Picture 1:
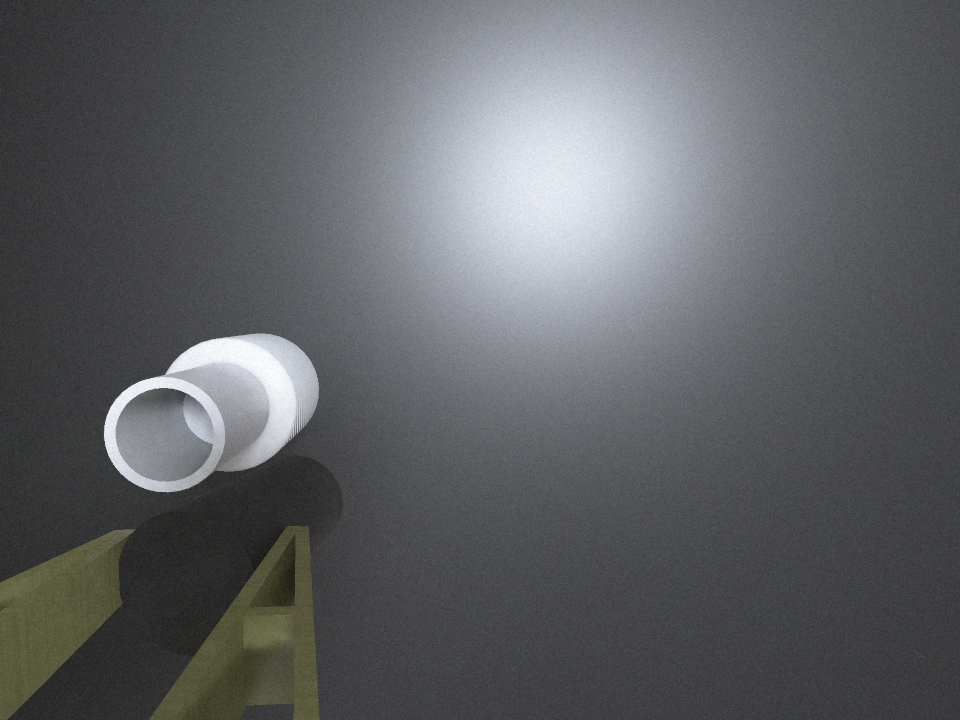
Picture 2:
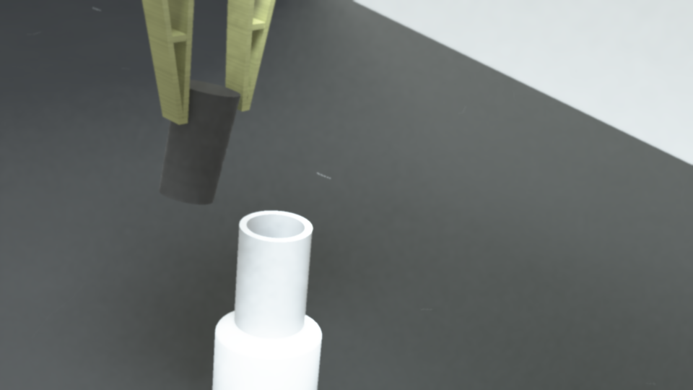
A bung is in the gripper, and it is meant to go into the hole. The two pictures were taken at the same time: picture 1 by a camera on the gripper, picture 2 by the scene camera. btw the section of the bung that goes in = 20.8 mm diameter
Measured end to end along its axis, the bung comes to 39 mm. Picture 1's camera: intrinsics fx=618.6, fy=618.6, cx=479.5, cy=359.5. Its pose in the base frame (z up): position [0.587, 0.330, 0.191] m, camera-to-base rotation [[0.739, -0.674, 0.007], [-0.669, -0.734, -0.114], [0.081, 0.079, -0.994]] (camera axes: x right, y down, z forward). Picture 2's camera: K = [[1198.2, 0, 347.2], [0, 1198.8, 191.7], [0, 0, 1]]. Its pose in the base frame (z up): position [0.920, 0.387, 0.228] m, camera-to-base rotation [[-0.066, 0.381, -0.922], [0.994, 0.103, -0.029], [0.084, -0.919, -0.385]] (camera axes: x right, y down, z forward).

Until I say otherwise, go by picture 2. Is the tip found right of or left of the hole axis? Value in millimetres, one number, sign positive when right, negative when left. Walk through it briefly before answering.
Tip at (186, 195), hole at (275, 225)
Gap along the axis ≈ 15.6 mm
Pushed straight in, it lands at (184, 236)
Its miss has a component of 90.4 px left
Scale that way ≈ 2.8 px/mm
Offset = 90.4 / 2.8 = 32.3 mm
Answer: -32.3

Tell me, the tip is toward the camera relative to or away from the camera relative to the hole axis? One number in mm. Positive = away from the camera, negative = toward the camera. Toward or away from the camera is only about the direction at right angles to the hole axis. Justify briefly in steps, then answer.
Picture 2: tip at (186, 195), hole at (275, 225)
Picture 1: tip at (298, 500), hole at (165, 435)
Let g be the gap along the axis, d the offset away from picture 2's camera, and s the offset to the right in picture 2
s ≈ -32.2 mm
In picture 2 it looks 8.5 mm out along the axis: 0.91 g + 0.41 d + 0.02 s = 8.5
In picture 1 it looks -16.0 mm out along the axis: 0.42 g + 0.83 d + 0.38 s = -16.0
Solving: g = 15.7 mm, d = -12.5 mm
Answer: -12.5

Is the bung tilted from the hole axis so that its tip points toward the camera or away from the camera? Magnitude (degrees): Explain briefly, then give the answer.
Tip at (186, 195)
30 mm back along its center line: (203, 112)
If it were straight, that would be at (189, 114)
The difference has a component of 4.4 px away from the camera
At about 0.98 px/mm, that's 4.4 / 0.98 = 4.5 mm
Its tail end leans asin(4.5 / 30) = 9° that way, so its tip points toward the camera
Answer: Toward, 9 deg

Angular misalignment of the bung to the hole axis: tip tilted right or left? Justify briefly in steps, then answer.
Tip at (186, 195)
30 mm back along its center line: (203, 112)
If it were straight, that would be at (189, 114)
The difference has a component of 14.2 px right
At about 2.97 px/mm, that's 14.2 / 2.97 = 4.8 mm
Its tail end leans asin(4.8 / 30) = 9° that way, so its tip points left
Answer: Left
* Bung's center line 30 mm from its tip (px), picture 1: (218, 560)
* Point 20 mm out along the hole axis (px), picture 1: (121, 455)
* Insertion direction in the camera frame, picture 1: [-0.08, -0.08, 0.99]
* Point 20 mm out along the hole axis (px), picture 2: (279, 175)
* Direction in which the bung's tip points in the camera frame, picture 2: [-0.23, 0.95, 0.22]
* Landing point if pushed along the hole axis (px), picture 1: (312, 480)

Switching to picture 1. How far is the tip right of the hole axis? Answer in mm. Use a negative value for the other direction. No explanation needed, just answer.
32.7

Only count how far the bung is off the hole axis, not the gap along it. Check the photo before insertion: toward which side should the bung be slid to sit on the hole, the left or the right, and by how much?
The left, 32.7 mm
